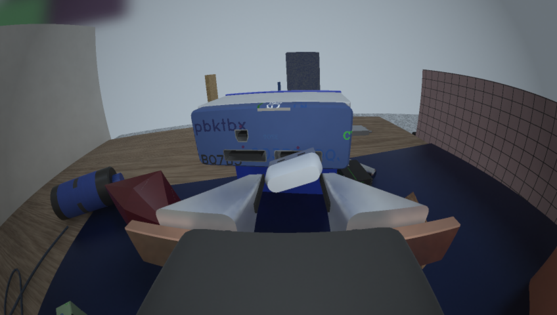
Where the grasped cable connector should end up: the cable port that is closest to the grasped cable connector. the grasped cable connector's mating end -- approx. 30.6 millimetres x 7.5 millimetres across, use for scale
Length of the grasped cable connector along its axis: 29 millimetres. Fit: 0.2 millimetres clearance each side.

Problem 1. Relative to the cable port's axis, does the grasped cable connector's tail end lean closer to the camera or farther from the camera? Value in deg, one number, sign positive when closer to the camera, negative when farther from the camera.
5

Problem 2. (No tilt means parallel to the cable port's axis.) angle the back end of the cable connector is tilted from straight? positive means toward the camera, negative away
+5°

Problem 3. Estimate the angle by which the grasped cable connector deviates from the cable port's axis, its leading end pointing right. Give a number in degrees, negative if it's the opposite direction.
-5

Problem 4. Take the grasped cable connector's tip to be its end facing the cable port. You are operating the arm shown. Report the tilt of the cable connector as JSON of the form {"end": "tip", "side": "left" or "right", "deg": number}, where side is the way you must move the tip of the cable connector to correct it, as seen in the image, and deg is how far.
{"end": "tip", "side": "right", "deg": 5}

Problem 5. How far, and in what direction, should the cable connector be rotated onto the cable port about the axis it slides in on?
18 degrees clockwise

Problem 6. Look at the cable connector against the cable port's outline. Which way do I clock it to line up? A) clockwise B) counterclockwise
A

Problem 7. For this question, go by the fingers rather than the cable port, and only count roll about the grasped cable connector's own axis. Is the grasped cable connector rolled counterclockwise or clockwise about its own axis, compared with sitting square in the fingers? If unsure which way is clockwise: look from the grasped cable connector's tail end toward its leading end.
counterclockwise

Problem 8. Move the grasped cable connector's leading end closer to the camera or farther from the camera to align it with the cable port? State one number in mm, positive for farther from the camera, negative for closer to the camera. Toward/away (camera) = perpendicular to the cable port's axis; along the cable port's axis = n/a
-0.7
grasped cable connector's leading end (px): (293, 159)
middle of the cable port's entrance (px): (298, 156)
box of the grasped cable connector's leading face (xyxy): [269, 146, 316, 171]
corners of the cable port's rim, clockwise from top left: (275, 151), (321, 151), (321, 162), (275, 161)
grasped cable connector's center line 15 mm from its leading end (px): (293, 169)
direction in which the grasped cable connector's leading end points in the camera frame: [0.06, -0.37, 0.93]
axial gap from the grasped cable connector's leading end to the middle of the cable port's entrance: 4.0 mm
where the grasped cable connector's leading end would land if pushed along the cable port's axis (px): (293, 156)
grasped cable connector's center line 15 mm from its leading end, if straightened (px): (290, 170)
